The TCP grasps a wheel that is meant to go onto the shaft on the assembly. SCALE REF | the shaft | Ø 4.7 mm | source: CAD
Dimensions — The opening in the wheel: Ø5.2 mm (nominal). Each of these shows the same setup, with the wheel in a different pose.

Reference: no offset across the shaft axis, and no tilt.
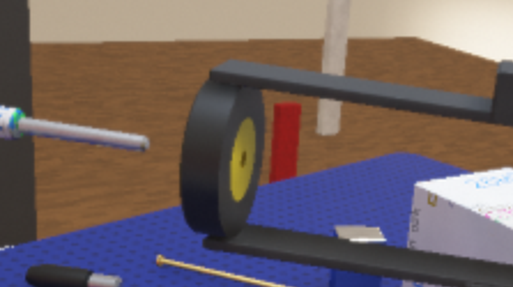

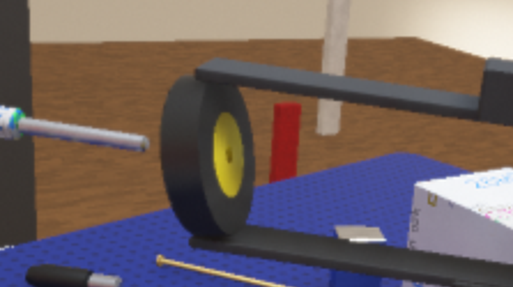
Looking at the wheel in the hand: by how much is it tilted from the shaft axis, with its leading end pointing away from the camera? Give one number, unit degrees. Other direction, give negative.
4

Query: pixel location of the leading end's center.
(192, 156)

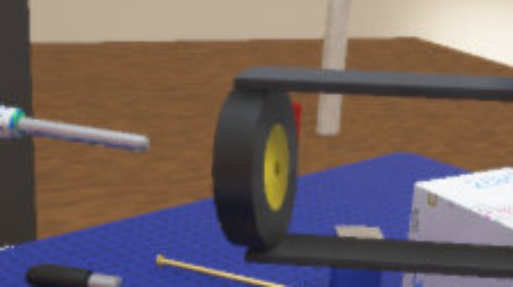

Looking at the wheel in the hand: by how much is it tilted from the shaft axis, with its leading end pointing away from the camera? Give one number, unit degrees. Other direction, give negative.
3

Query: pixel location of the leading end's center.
(239, 165)

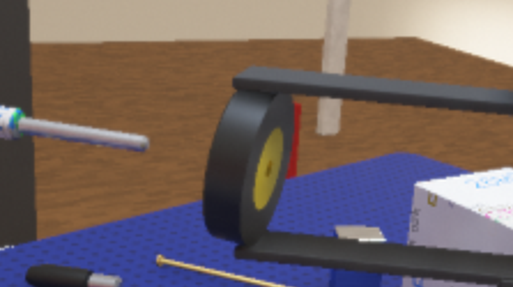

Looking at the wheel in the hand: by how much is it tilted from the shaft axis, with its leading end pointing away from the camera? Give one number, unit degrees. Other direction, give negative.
1

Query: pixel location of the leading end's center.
(232, 159)

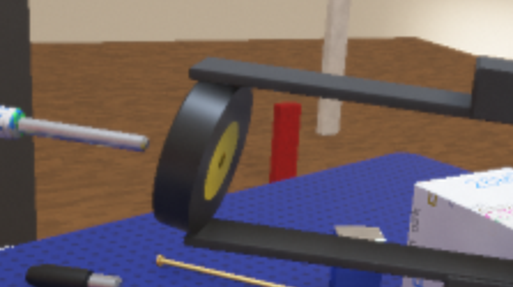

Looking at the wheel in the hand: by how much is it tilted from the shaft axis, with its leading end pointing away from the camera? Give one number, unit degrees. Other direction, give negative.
-3

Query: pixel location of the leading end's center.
(186, 147)

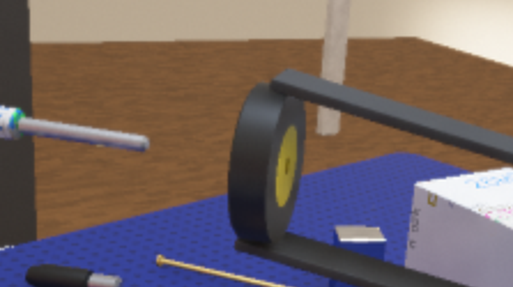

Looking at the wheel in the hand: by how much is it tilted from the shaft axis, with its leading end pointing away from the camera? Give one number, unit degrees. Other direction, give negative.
0

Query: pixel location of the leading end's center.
(250, 160)

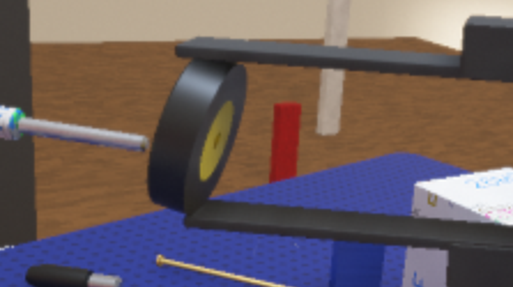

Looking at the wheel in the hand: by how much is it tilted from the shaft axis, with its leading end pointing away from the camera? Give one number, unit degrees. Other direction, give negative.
-3

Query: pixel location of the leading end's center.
(180, 127)

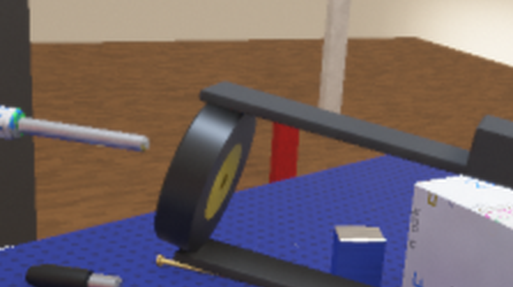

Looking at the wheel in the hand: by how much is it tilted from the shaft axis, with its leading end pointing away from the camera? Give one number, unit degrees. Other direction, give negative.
-4

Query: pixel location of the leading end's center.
(189, 167)
